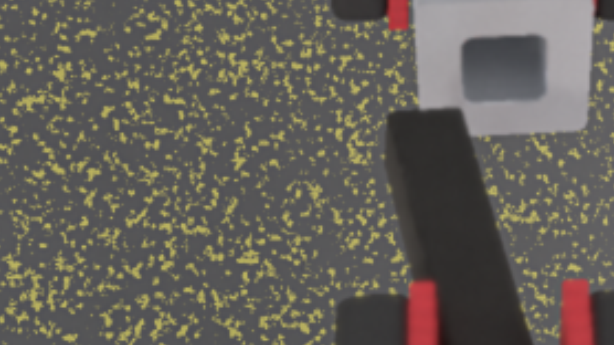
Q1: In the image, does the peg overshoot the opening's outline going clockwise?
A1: Yes.
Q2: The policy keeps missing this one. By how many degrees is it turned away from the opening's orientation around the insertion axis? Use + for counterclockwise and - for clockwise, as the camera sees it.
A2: -6°
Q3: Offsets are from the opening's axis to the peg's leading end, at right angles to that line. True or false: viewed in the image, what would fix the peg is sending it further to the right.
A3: True
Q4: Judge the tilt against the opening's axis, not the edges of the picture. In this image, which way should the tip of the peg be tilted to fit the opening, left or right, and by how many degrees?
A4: Right, 9 degrees
